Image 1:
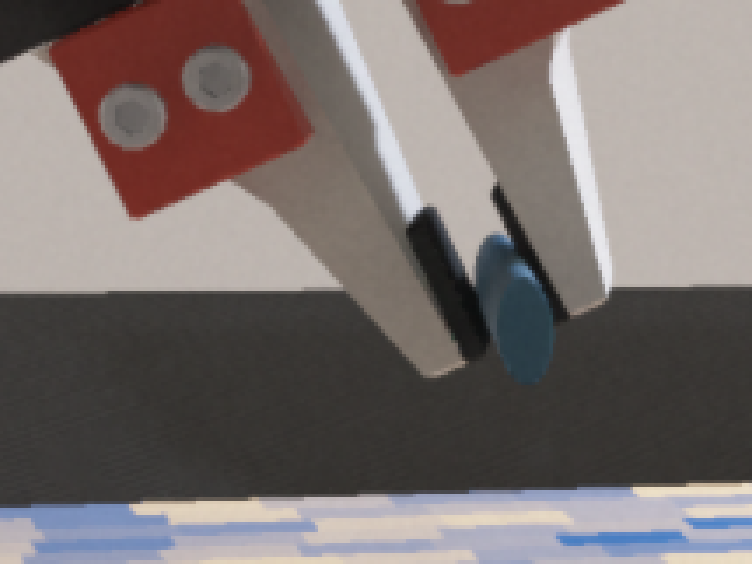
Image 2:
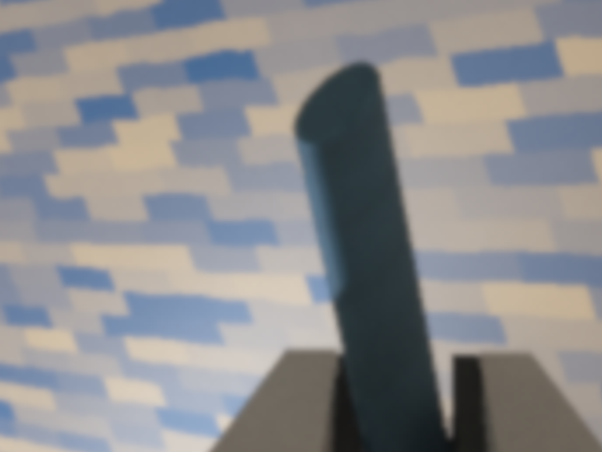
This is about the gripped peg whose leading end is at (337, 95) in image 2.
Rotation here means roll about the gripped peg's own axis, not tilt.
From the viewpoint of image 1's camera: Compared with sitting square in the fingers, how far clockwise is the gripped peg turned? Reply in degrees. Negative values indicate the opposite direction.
21.4
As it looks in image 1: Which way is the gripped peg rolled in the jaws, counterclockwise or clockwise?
Clockwise
